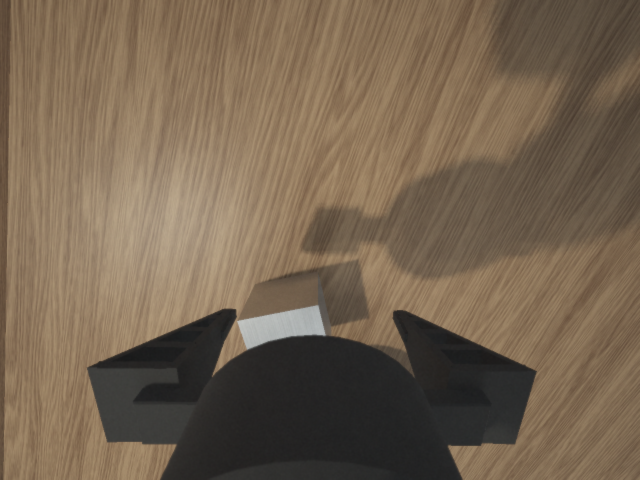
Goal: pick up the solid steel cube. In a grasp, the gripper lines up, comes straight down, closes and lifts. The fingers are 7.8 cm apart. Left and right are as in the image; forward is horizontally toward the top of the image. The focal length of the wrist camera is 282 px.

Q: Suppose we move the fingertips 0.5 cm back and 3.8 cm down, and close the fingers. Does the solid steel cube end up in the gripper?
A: No

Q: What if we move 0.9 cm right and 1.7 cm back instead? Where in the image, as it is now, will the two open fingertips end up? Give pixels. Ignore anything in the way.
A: (256, 342) and (406, 343)

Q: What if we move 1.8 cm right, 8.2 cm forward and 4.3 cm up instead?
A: (232, 131) and (521, 136)

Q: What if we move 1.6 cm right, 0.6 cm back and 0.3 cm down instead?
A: (270, 319) and (421, 320)

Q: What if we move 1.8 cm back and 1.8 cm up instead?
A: (229, 369) and (399, 370)

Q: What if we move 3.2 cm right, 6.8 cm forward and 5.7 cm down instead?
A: (303, 166) and (427, 168)

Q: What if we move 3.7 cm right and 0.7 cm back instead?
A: (311, 325) and (463, 326)

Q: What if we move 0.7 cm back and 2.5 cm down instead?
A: (249, 300) and (381, 302)

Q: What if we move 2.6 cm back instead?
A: (241, 356) and (388, 358)
